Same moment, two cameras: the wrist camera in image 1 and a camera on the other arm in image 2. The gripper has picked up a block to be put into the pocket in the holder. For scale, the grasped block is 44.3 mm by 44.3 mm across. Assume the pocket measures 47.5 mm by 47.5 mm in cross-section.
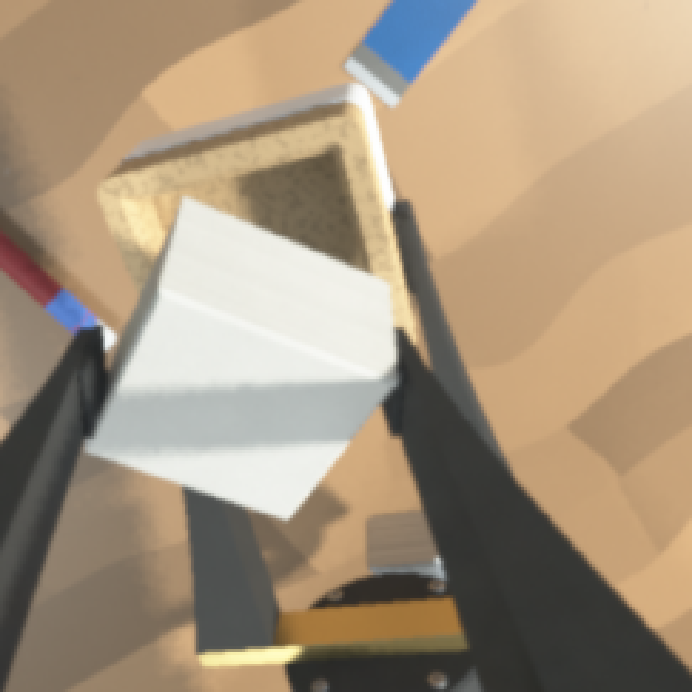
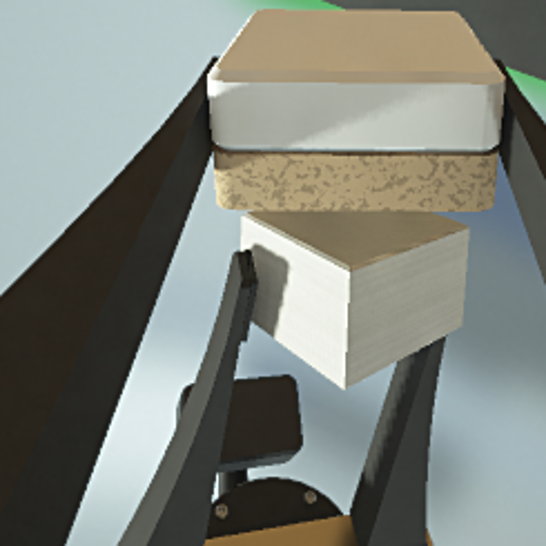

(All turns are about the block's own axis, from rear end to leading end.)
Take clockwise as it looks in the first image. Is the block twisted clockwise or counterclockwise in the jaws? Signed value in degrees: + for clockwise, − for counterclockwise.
+24

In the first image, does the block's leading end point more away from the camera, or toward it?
away

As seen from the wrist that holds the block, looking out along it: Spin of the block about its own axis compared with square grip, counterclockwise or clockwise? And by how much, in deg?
clockwise, 24°
